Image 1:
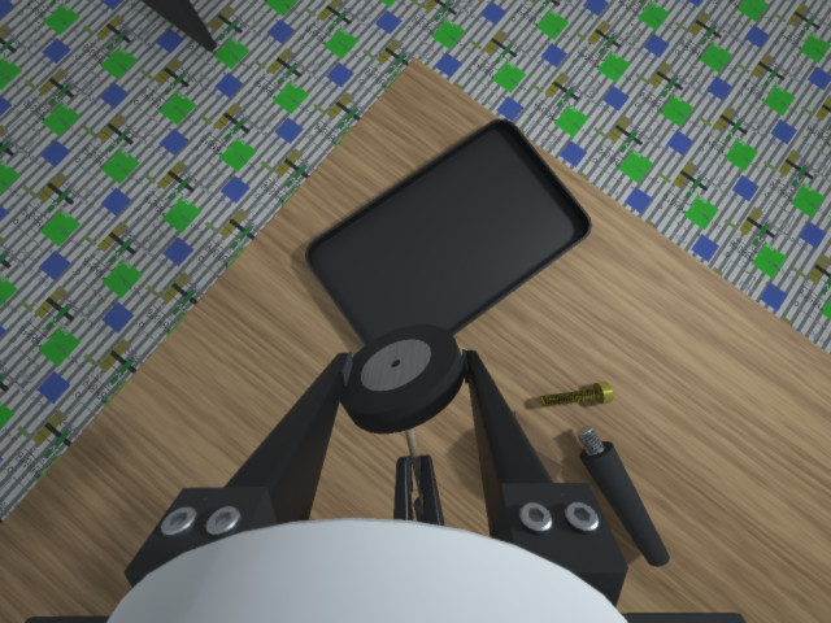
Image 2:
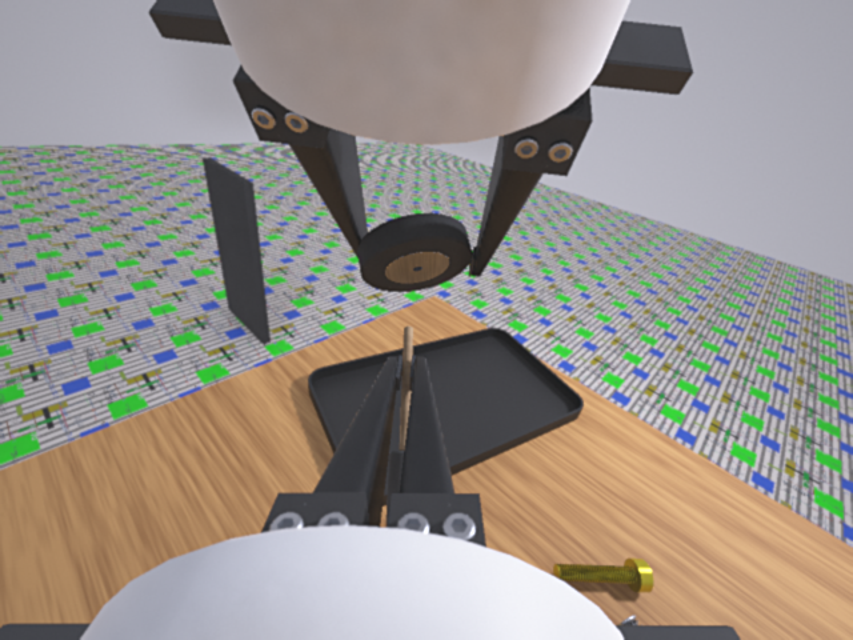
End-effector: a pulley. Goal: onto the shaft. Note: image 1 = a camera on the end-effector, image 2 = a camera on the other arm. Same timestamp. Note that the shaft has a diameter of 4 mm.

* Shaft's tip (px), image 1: [408, 428]
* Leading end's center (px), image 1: [406, 384]
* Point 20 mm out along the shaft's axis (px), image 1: [401, 393]
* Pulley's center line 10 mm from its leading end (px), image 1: [396, 365]
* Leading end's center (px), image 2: [417, 268]
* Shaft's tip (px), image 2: [408, 327]
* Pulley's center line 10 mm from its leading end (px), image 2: [413, 249]
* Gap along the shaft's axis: 2.66 cm
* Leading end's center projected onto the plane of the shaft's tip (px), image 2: [416, 324]
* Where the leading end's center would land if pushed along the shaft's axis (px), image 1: [416, 433]
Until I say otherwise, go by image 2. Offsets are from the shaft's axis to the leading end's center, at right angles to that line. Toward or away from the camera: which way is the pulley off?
Toward the camera
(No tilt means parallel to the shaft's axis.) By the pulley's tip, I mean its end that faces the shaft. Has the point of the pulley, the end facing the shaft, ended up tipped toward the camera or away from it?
Away from it
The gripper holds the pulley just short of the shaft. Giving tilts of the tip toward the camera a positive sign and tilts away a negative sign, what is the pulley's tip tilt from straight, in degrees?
-3°
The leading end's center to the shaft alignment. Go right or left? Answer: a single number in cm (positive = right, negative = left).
-0.33
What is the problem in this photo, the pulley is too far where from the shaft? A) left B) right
B
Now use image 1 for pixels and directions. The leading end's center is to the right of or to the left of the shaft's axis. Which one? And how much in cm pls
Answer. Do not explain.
0.28 cm right
